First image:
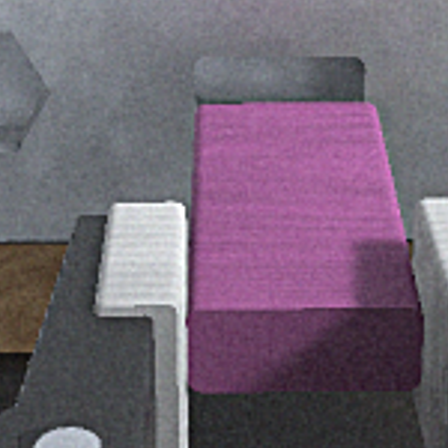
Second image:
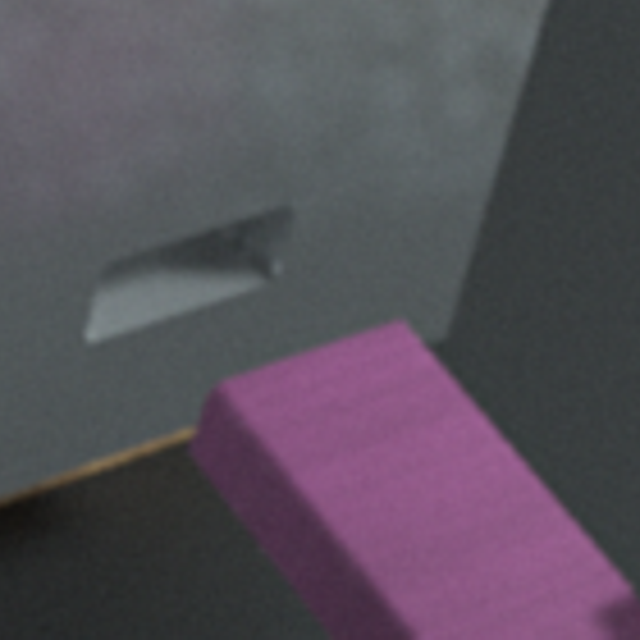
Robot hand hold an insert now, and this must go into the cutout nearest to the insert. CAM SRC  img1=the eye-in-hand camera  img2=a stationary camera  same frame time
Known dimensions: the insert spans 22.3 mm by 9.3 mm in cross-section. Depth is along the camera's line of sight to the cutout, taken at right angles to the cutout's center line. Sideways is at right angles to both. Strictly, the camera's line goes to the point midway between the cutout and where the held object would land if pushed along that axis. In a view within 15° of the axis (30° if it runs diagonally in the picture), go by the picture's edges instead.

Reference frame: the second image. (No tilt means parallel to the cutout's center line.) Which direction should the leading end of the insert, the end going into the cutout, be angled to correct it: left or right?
left
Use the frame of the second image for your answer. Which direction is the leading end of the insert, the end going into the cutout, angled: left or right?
right
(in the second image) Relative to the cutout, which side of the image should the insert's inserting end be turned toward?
Left
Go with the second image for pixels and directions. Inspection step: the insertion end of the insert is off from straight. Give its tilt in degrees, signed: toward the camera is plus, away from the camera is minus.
3°
